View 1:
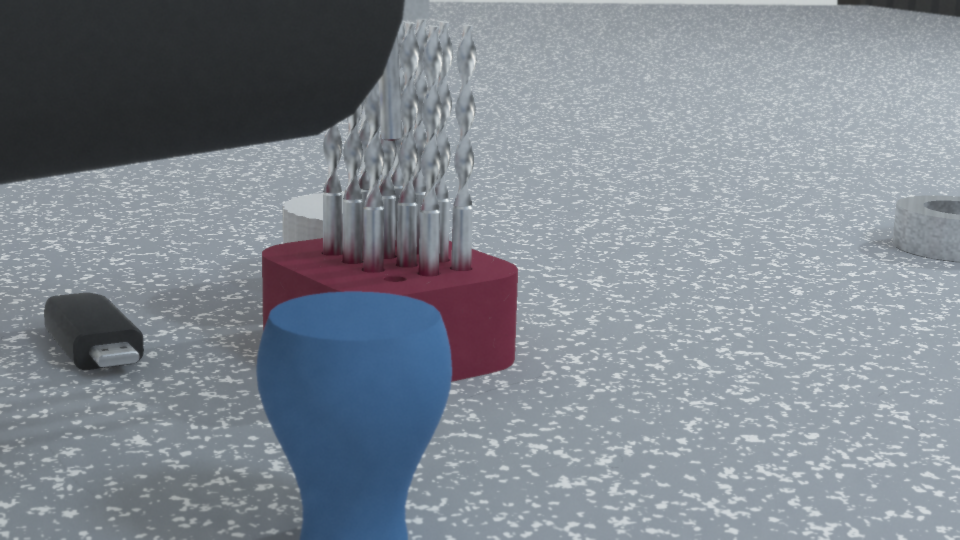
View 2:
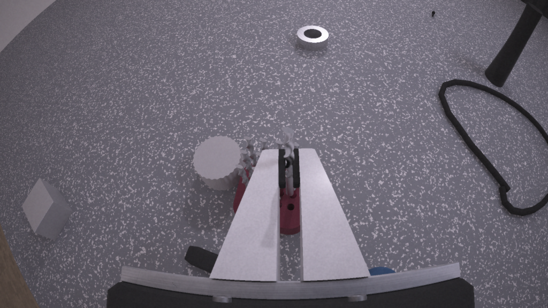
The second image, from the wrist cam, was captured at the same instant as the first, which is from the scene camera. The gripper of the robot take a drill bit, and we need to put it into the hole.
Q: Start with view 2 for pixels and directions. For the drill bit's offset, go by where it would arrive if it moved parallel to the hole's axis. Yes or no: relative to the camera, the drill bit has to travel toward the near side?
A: No
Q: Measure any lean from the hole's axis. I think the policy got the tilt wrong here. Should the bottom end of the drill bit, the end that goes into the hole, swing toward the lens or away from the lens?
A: toward
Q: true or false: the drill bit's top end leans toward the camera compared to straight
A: true
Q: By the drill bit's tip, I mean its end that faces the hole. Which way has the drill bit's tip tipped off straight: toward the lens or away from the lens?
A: Away from the lens, by 5°.
